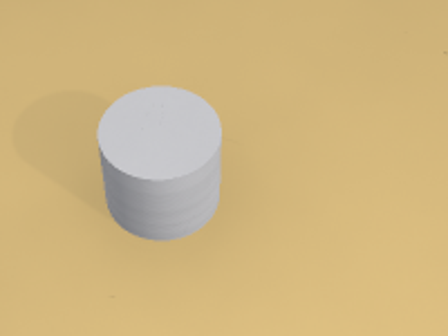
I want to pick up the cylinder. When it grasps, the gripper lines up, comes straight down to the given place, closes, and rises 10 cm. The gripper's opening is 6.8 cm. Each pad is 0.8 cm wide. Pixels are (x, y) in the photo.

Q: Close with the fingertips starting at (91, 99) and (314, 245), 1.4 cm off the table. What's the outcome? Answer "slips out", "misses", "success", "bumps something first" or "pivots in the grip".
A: success
